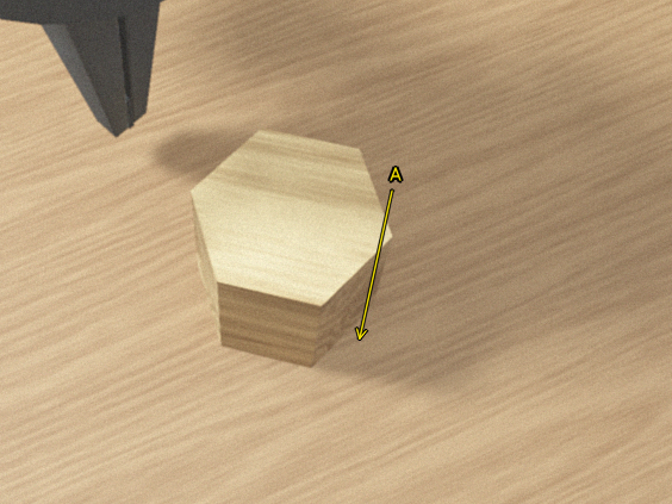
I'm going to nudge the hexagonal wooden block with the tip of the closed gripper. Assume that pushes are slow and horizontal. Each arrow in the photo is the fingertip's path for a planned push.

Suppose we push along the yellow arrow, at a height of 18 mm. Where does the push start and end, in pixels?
From (392, 190) to (359, 338)

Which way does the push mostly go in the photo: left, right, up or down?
down

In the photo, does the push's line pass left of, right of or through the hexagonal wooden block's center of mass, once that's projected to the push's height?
Right of it

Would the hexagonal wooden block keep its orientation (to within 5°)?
No
